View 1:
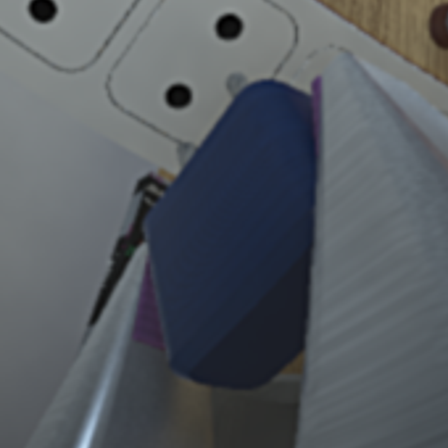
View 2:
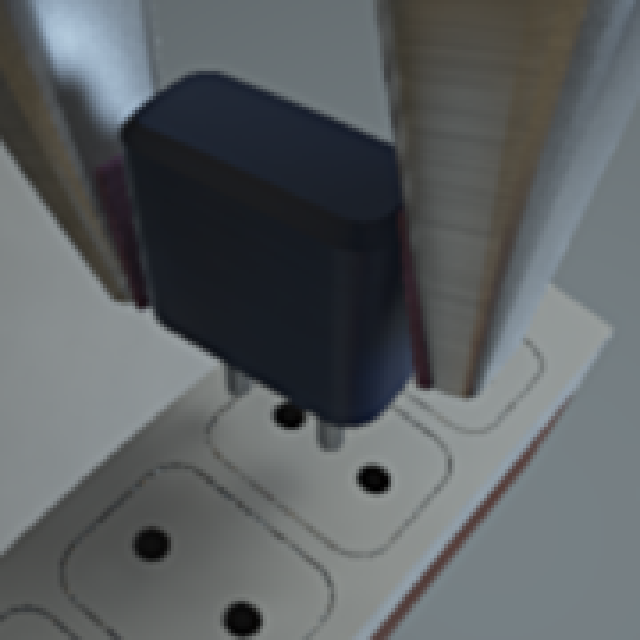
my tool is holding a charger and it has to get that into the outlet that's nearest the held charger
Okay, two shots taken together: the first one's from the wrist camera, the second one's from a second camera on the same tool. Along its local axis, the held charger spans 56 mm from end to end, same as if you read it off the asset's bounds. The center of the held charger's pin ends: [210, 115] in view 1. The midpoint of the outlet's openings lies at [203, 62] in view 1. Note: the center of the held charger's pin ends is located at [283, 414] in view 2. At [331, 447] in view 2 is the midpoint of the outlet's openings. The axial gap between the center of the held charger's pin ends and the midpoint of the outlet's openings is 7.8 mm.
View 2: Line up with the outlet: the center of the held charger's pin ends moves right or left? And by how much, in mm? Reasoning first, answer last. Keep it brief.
Leading end at [283, 414], outlet at [331, 447]
Gap along the axis ≈ 7.8 mm
Pushed straight in, it lands at [278, 441]
Its miss has a component of 52.5 px left
Scale that way ≈ 5.77 px/mm
Offset = 52.5 / 5.77 = 9.1 mm
Answer: Right, 9.1 mm
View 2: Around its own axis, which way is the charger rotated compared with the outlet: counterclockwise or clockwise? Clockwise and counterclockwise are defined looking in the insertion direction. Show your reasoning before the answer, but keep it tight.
Across its leading end, its midline runs from [229, 382] to [341, 448]
Matched to the outlet, that would run from [232, 379] to [338, 451]
So it's rolled about 4° counterclockwise
Answer: Counterclockwise
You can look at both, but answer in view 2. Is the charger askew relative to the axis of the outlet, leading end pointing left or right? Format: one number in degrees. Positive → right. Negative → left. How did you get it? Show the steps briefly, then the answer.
Leading end at [283, 414]
50 mm back along its center line: [275, 173]
If it were straight, that would be at [337, 168]
The difference has a component of 57.4 px left
At about 8.37 px/mm, that's 57.4 / 8.37 = 6.9 mm
Its back end leans asin(6.9 / 50) = 8° that way, so its leading end points right
Answer: 8
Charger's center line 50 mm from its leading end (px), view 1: [279, 291]
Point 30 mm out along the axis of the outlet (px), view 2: [364, 331]
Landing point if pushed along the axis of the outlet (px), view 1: [205, 101]
